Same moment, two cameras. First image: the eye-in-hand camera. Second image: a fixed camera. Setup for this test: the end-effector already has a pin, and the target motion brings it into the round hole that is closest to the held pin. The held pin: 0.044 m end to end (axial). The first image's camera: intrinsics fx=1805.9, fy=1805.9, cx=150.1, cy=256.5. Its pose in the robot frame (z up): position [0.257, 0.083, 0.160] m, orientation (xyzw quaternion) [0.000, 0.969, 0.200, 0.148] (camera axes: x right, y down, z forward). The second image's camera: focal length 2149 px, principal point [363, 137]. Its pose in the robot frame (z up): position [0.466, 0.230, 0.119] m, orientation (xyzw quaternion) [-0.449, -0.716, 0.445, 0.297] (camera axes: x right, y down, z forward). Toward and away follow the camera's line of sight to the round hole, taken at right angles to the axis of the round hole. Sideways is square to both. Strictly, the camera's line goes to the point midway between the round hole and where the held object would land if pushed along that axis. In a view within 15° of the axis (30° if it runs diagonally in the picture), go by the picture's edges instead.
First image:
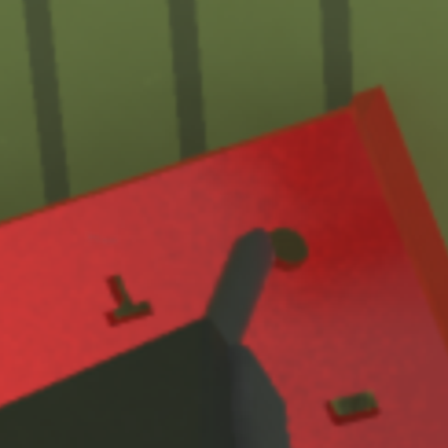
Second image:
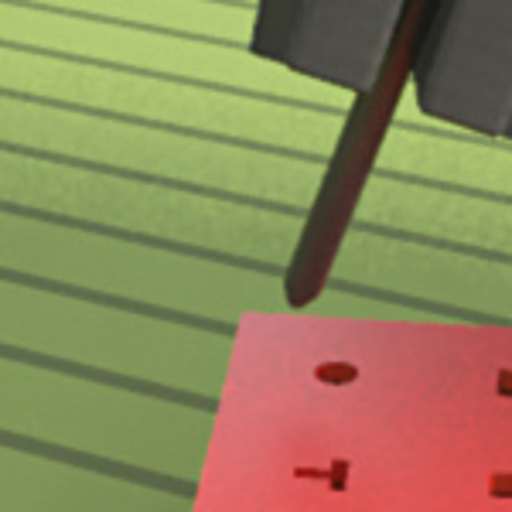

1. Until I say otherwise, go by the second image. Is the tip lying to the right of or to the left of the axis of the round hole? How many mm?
Left, 4 mm

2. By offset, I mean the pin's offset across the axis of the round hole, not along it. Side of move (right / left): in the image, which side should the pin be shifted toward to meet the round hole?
Right

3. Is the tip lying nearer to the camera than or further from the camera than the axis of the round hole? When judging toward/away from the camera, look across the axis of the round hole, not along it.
Further

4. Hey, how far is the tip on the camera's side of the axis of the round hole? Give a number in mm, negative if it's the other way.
-1

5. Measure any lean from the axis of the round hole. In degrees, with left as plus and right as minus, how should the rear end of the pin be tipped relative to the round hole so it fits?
+16°

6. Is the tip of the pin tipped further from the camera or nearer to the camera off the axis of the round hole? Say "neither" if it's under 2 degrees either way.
Further

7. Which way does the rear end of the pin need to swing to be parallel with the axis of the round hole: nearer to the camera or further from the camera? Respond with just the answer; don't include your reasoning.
Further

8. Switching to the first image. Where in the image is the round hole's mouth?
[285, 249]

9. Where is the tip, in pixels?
[260, 234]

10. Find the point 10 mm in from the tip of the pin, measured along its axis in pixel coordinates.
[230, 309]

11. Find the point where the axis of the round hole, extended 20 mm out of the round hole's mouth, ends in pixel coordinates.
[234, 337]

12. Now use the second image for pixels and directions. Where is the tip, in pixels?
[295, 302]

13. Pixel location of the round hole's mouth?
[336, 373]

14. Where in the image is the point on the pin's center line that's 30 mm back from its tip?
[387, 73]

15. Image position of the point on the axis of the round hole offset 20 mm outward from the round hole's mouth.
[340, 198]

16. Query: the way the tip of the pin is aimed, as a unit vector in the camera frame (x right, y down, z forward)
[-0.30, 0.76, 0.58]

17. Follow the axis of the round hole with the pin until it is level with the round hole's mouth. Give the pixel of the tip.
[294, 364]

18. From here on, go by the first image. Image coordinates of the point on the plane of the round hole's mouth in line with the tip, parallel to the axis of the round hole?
[278, 205]
